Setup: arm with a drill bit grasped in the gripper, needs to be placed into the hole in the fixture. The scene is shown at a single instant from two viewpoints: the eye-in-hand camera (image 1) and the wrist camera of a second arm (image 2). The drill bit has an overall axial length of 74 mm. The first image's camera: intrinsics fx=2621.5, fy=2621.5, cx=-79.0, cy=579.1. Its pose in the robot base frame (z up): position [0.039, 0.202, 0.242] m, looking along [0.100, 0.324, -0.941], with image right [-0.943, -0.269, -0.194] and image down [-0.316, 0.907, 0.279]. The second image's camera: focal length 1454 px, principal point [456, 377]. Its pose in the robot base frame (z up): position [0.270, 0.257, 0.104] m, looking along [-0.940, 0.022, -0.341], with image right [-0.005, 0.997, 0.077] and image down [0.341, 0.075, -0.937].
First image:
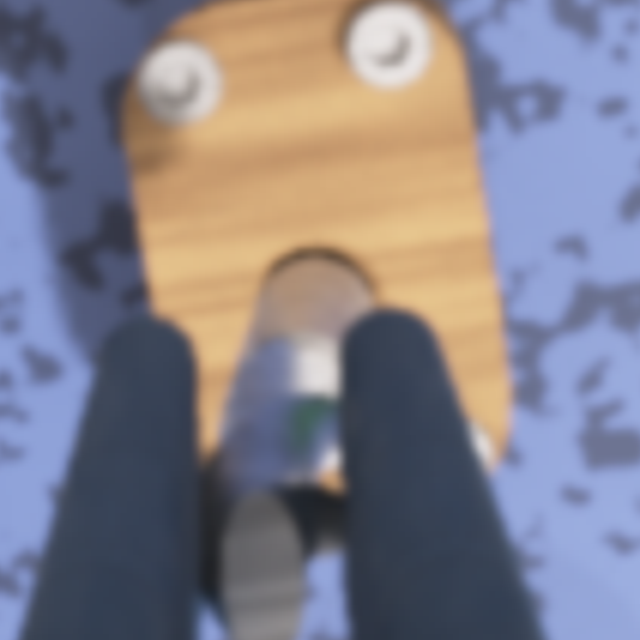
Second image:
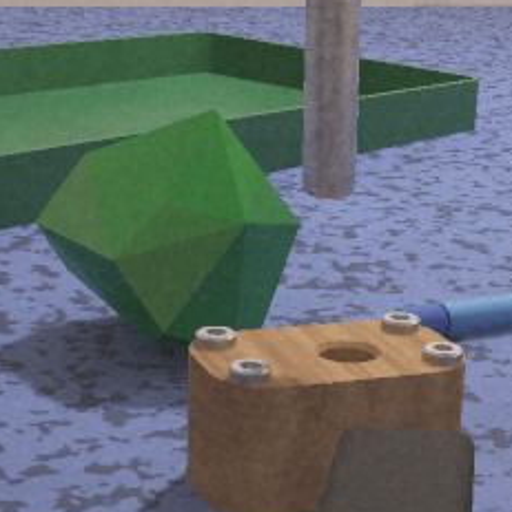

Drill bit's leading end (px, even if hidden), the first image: [314, 313]
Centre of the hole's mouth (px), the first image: [313, 305]
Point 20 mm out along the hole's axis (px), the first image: [299, 352]
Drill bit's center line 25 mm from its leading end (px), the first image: [301, 378]
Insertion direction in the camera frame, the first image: [0.19, -0.28, 0.94]
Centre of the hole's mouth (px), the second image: [347, 351]
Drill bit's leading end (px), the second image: [328, 193]
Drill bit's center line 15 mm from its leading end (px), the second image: [330, 101]
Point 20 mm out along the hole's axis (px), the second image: [354, 237]
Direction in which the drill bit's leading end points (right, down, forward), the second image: [-0.05, 0.94, 0.33]
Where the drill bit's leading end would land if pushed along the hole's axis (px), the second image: [321, 349]
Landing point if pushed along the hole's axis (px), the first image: [331, 254]
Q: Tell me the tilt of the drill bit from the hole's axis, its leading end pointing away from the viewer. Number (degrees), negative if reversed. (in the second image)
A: -0.9
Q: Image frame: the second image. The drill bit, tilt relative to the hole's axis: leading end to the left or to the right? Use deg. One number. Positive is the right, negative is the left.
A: 1.3
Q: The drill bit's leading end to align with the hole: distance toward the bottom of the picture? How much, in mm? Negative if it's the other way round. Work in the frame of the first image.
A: 4
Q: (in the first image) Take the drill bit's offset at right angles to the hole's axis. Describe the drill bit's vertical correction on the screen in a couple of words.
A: Move it down
